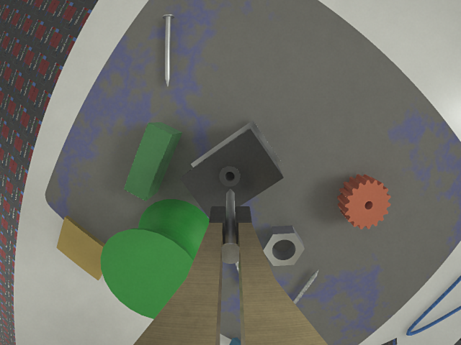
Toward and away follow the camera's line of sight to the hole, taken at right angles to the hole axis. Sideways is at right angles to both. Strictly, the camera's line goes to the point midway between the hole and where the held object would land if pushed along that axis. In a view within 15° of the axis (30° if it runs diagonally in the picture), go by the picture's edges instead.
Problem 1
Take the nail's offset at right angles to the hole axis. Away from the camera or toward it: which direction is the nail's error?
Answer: Away from the camera.
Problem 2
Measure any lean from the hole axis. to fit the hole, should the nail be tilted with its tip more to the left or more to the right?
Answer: right
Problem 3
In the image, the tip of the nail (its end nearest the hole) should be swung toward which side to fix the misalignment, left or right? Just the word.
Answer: right
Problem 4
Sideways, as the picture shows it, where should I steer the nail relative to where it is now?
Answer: Further left
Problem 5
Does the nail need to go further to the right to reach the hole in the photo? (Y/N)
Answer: N
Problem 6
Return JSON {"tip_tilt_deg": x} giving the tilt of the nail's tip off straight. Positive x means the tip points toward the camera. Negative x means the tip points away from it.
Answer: {"tip_tilt_deg": 6.2}
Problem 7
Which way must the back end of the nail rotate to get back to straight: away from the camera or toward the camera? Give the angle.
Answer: Toward the camera, 6.2°
